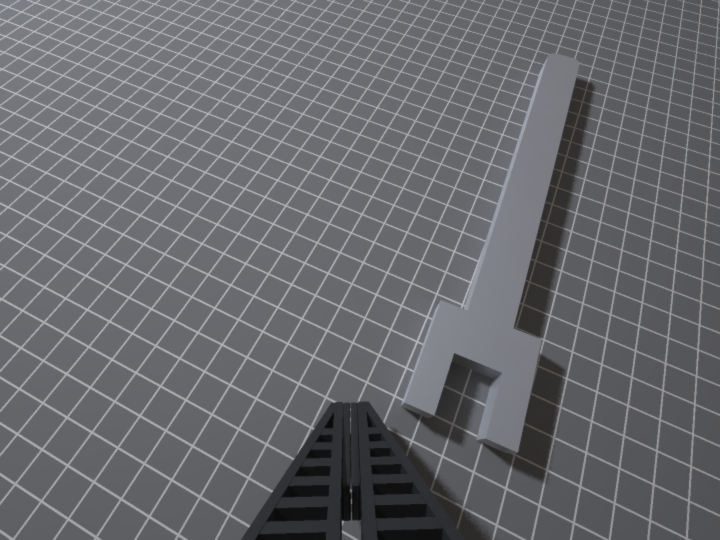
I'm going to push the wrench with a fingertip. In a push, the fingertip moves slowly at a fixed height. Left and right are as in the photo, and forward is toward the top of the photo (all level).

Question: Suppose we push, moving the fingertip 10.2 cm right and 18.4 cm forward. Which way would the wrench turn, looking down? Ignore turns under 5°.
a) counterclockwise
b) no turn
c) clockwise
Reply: b
